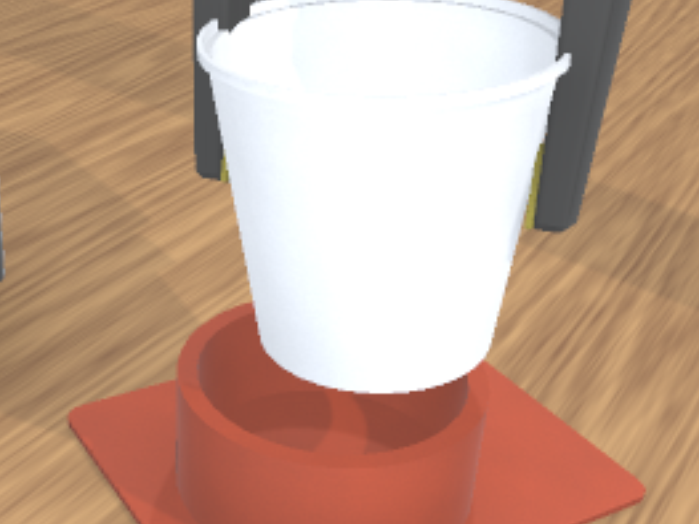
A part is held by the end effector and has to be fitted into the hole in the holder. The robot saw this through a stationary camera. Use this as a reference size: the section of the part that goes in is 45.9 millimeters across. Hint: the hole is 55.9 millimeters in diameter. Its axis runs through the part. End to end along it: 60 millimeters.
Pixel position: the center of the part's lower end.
x=374, y=329
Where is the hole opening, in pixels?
x=332, y=371
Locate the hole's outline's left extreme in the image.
x=199, y=357
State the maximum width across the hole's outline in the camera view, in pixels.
271 px
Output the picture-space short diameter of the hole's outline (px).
150 px
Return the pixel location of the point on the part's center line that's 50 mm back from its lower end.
x=381, y=90
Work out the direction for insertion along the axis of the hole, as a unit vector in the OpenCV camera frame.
[-0.03, 0.86, 0.50]
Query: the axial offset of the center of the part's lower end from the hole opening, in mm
11.8 mm
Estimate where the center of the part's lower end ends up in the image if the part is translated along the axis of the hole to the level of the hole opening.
x=368, y=379
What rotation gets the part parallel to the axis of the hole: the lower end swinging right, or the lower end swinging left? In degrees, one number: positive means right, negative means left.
-4
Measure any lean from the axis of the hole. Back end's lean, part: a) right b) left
b
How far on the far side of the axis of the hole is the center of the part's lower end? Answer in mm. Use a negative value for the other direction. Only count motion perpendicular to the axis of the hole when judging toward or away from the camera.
-1.5
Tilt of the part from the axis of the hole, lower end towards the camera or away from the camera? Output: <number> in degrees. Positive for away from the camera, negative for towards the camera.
-1
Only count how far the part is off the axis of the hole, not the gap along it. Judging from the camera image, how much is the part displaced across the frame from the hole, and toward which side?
7.6 mm toward the right
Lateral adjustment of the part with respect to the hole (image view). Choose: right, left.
Left
